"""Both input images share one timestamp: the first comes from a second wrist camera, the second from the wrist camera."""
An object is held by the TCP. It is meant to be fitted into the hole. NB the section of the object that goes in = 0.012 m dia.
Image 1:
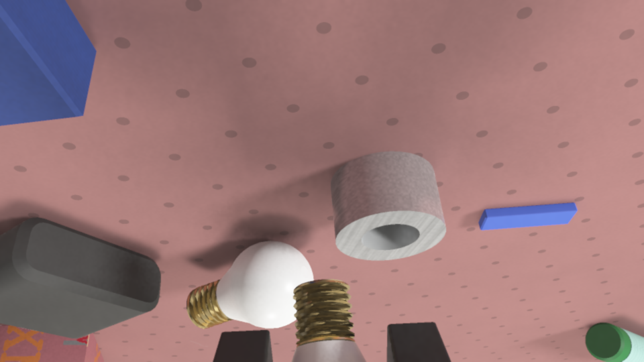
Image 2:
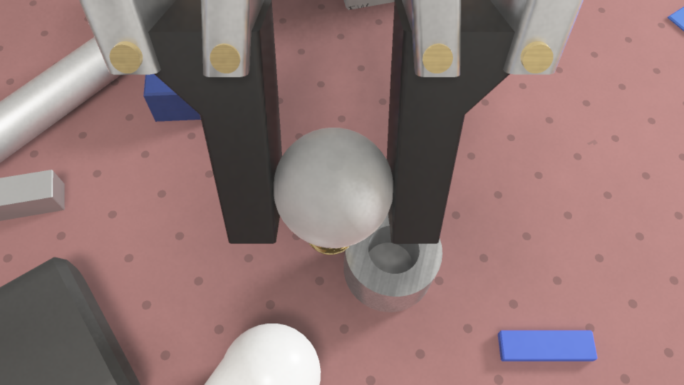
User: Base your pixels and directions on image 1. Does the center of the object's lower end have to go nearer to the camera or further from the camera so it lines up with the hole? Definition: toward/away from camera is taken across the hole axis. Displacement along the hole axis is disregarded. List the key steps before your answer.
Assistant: Image 1: leading end at [321, 287], hole at [390, 237]
Image 2: leading end at [330, 230], hole at [393, 249]
Let g be the gap along the axis, d the offset away from image 1's camera, and s the offset to the right in image 1
s ≈ -15.7 mm
In image 1 it looks 8.2 mm out along the axis: 0.9 g + 0.43 d + 0.03 s = 8.2
In image 2 it looks -0.4 mm out along the axis: 0.37 g - 0.86 d + 0.35 s = -0.4
Solving: g = 10.3 mm, d = -1.5 mm
=> further
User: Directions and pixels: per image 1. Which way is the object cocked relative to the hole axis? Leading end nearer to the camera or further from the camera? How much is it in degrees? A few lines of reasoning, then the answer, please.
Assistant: If it were straight, the object would be seen about 69° from end-on
It's seen about 73° from end-on
Its tail end leans 73 - 69 = 4° further from the camera, so its leading end points nearer to the camera
=> nearer, 4°
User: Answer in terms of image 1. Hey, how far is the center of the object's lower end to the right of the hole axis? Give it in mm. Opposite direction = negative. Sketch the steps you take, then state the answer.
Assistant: Leading end at [321, 287], hole at [390, 237]
Gap along the axis ≈ 10.3 mm
Pushed straight in, it lands at [317, 242]
Its miss has a component of 72.8 px to the left
Scale that way ≈ 4.65 px/mm
Offset = 72.8 / 4.65 = 15.7 mm
=> -15.7
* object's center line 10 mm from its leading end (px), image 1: [325, 336]
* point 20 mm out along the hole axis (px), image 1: [404, 329]
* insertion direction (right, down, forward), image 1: [-0.07, -0.85, 0.53]
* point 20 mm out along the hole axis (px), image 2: [403, 216]
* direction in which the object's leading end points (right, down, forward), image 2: [-0.04, 0.37, 0.93]
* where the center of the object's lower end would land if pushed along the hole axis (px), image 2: [329, 247]
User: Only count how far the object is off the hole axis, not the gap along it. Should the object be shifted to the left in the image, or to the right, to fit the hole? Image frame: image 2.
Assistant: It should be shifted to the right.
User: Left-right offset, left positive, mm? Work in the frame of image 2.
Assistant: 15.6 mm
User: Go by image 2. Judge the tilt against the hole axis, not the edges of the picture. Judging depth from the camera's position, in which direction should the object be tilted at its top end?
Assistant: Away from the camera's position
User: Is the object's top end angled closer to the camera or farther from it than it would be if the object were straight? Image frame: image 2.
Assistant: It's angled closer to the camera.
